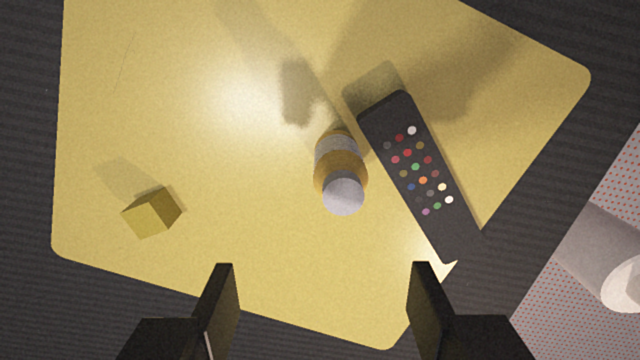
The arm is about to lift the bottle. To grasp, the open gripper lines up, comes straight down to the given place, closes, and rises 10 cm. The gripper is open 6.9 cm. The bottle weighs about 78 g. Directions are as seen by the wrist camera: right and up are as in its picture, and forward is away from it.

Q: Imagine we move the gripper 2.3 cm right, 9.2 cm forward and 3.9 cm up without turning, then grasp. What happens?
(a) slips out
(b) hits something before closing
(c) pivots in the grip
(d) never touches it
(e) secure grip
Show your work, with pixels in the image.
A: Open fingertips: (305, 186) and (402, 185)
Their height above the table: 7.8 cm
Way in: clear.
The fingers overlap it by 1.7 cm from their tips.
Width at the pads: 3.1 cm
Once gripped, the pads press on it about 15° from head-on.
Weight: about 78 g
Center of mass: (338, 167), 0.0 cm horizontally from the middle of where it's gripped
The pads can hold that.
Answer: e

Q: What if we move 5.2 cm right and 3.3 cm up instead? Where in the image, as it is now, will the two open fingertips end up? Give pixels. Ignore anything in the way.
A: (365, 206) and (536, 204)

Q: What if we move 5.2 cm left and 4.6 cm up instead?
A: (108, 173) and (279, 171)
